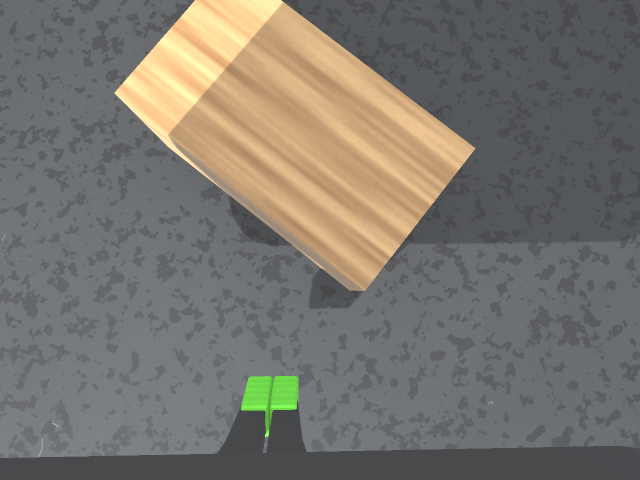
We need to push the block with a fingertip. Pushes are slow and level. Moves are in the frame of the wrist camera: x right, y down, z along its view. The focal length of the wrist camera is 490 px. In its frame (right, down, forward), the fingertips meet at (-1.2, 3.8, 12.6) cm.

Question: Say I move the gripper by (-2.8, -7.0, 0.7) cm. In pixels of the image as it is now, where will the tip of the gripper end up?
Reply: (170, 121)

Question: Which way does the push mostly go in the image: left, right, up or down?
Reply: up

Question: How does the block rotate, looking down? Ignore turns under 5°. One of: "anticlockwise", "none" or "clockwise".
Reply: clockwise

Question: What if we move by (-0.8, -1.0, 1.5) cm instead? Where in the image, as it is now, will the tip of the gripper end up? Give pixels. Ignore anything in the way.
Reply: (250, 339)

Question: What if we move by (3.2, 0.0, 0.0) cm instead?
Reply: (396, 389)

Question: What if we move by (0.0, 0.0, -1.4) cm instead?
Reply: (267, 408)
